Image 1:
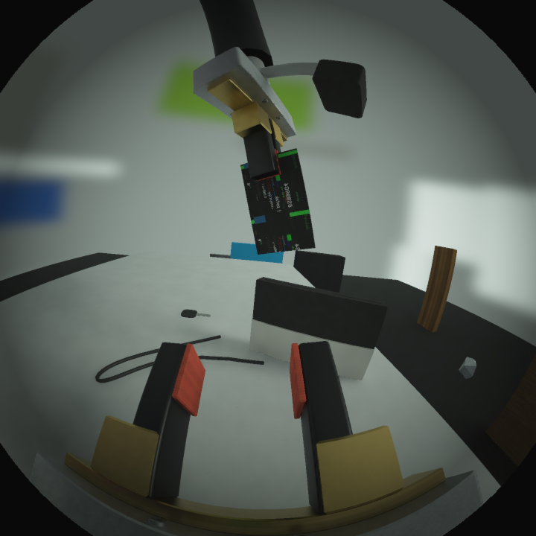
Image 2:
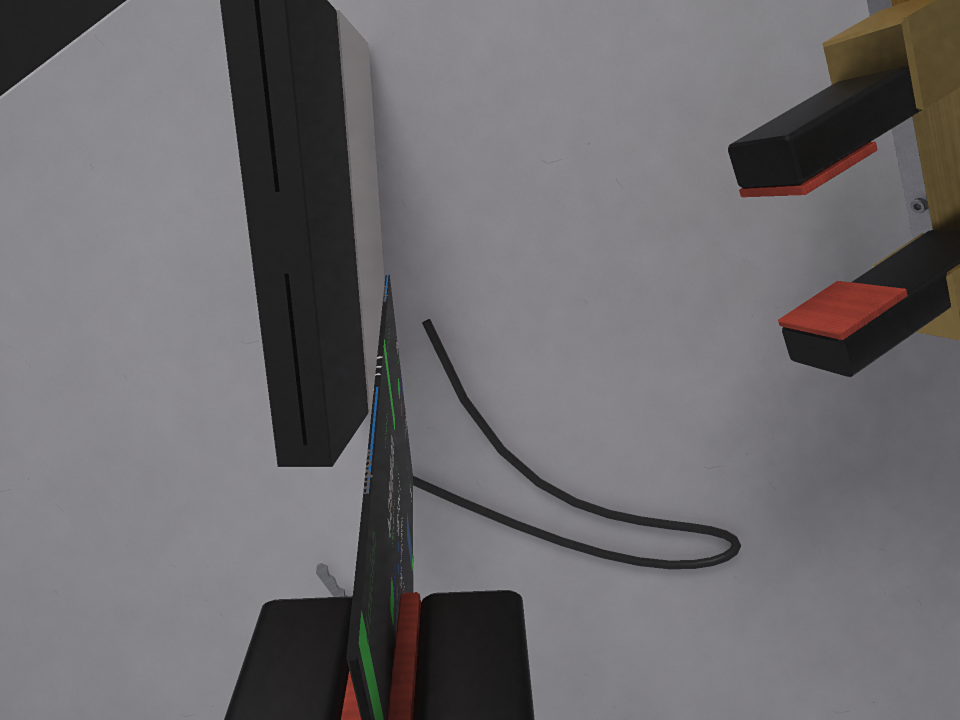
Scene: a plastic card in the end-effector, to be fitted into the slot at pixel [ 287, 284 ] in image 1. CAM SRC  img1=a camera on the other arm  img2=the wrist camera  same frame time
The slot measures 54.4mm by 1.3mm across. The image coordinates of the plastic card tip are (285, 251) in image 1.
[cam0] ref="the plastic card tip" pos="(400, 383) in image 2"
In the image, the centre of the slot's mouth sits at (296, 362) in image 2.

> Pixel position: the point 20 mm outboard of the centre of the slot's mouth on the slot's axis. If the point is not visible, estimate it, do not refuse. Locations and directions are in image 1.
(289, 266)
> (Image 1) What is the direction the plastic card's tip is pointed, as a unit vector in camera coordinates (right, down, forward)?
[0.18, 0.96, 0.22]
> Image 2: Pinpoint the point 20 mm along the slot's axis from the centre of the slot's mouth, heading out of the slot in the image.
(270, 382)
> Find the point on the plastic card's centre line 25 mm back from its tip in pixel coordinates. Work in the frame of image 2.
(398, 450)
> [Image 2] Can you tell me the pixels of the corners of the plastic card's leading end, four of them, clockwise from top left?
(386, 280), (390, 280), (412, 468), (408, 468)
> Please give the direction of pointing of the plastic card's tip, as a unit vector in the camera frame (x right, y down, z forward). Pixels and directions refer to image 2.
[-0.10, -0.48, 0.87]
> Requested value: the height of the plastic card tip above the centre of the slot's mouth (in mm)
39.9
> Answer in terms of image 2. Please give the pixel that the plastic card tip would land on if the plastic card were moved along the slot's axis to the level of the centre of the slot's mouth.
(424, 343)
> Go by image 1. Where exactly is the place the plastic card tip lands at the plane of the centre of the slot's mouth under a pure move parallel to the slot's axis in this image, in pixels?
(279, 294)
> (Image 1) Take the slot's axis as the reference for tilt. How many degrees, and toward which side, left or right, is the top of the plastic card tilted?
16.6 degrees, left
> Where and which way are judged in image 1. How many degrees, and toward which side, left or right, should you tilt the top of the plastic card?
16.6 degrees, right
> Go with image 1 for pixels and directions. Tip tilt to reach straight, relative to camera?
3.8° toward the camera.
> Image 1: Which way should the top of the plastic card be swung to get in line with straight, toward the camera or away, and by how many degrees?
Away from the camera, 3.8°
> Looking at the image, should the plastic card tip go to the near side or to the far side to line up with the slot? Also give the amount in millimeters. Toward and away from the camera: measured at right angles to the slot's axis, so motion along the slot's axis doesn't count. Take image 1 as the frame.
39.6 mm to the far side
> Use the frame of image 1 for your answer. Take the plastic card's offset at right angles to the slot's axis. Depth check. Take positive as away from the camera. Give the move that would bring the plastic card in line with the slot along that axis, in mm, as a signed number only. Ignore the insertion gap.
+39.6
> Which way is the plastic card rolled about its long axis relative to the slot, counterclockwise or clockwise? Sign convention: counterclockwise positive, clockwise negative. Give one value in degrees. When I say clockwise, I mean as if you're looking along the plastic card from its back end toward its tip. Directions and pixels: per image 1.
0.8
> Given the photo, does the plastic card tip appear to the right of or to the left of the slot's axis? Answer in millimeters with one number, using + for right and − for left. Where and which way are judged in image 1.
-6.4
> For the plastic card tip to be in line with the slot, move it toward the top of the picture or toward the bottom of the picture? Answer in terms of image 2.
Down
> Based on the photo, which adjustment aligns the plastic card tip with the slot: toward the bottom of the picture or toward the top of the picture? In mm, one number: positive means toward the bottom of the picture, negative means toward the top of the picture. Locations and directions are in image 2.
6.6
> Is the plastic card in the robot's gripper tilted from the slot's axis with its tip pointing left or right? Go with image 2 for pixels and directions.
Left
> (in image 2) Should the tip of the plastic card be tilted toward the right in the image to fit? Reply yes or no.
yes
